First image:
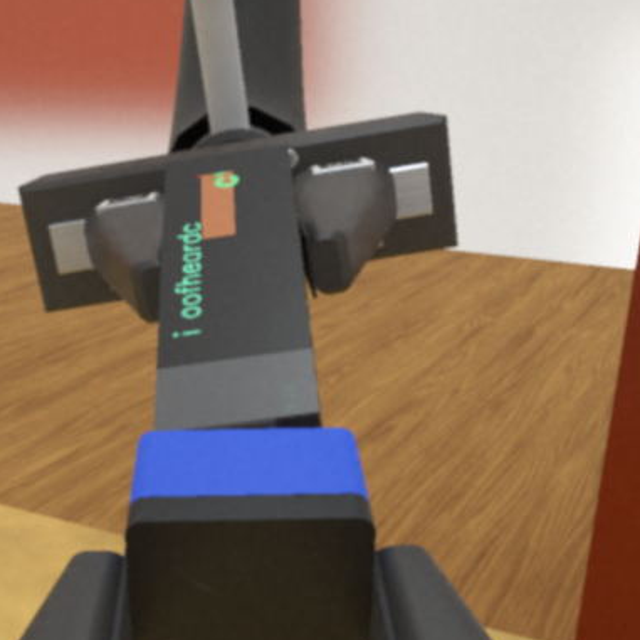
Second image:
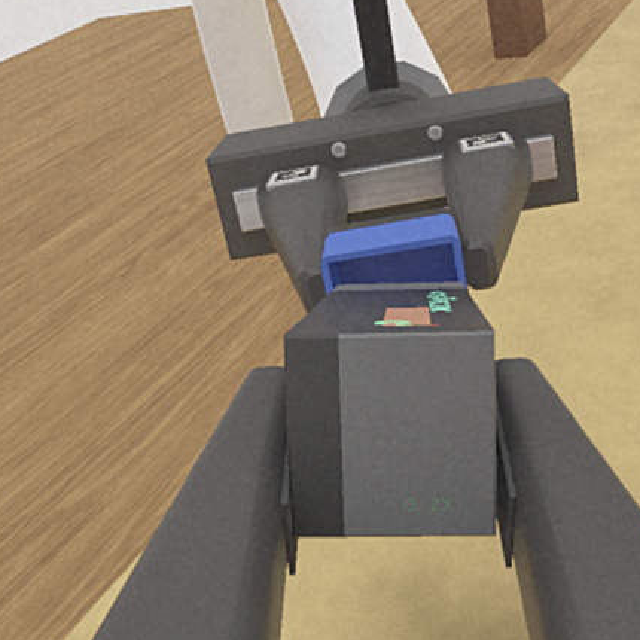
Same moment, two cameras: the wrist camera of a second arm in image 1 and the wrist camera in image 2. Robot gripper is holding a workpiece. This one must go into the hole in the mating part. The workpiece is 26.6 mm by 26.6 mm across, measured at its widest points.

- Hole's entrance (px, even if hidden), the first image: (247, 522)
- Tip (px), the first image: (248, 482)
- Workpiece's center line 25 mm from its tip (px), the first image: (243, 384)
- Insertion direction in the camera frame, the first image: [0.01, 0.50, -0.86]
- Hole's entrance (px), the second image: (400, 310)
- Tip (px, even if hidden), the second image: (401, 344)
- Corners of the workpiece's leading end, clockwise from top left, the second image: (340, 286), (459, 283), (461, 401), (344, 403)
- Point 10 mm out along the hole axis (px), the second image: (401, 326)
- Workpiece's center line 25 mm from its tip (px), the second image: (399, 362)
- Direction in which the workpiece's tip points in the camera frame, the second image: [0.04, -0.13, 0.99]
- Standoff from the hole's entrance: 15.2 mm
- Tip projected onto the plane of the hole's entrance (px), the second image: (400, 318)
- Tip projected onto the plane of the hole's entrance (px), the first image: (250, 532)
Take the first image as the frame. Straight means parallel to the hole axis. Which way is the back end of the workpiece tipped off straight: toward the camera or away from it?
The back end is tipped toward the camera.
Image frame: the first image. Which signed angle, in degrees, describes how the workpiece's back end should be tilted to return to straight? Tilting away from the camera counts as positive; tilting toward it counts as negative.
+15°
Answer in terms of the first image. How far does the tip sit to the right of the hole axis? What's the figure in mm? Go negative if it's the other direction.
0.3
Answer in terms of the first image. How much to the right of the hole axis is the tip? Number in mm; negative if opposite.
0.3
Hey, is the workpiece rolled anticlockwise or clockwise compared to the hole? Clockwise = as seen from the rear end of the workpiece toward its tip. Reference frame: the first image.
Clockwise
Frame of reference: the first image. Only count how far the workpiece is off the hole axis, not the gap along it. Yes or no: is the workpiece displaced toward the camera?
No
